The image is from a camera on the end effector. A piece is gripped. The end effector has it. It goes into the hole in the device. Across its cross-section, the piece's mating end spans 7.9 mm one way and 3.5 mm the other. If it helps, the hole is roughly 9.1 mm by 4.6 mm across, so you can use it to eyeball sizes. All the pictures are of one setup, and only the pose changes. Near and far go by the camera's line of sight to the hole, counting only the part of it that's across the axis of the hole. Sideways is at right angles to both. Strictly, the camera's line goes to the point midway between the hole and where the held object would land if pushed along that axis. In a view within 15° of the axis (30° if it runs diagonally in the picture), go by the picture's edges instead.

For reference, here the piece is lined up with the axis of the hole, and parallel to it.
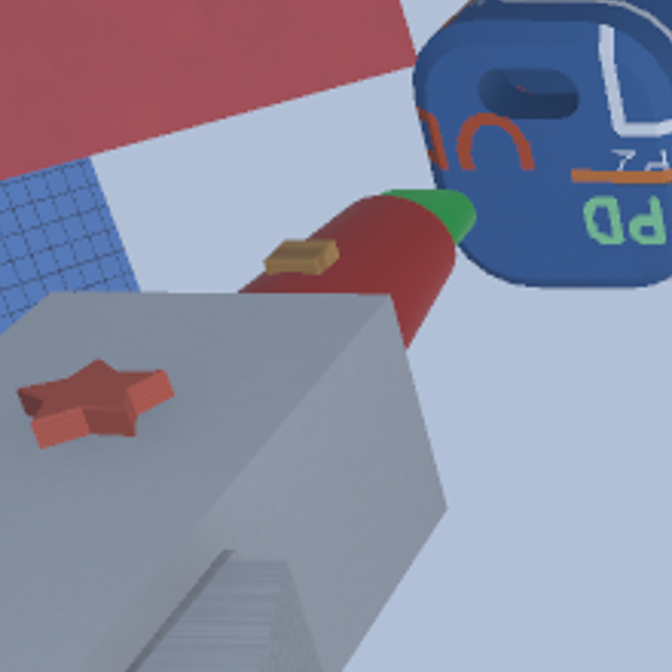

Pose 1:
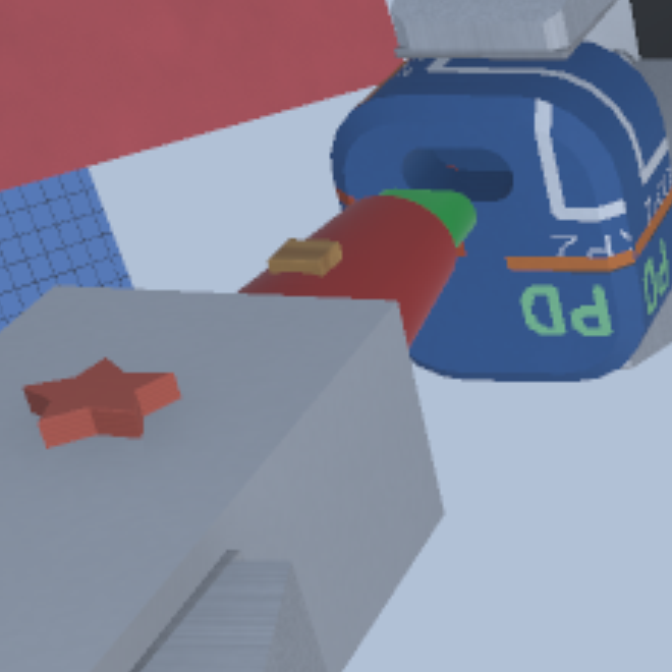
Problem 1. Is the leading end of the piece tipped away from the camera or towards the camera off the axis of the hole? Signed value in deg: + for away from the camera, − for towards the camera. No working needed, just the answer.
0
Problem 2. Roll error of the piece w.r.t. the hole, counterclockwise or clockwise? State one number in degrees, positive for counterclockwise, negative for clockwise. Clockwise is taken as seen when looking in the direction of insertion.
-2
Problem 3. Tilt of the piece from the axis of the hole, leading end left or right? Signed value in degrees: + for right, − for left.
0
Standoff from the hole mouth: 6.9 mm

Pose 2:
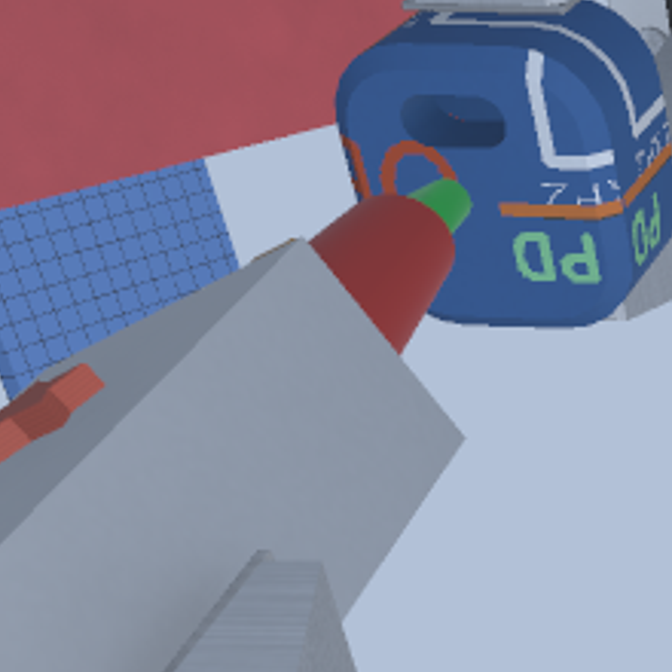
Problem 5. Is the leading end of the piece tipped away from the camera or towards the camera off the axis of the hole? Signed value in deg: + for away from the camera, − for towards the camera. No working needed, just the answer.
+2
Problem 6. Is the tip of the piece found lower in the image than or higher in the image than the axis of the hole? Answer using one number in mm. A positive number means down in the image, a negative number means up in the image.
+3.5
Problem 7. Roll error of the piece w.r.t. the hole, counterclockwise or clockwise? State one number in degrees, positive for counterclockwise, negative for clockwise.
+26
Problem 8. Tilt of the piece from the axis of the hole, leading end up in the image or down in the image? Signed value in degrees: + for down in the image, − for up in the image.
-2
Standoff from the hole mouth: 14.8 mm
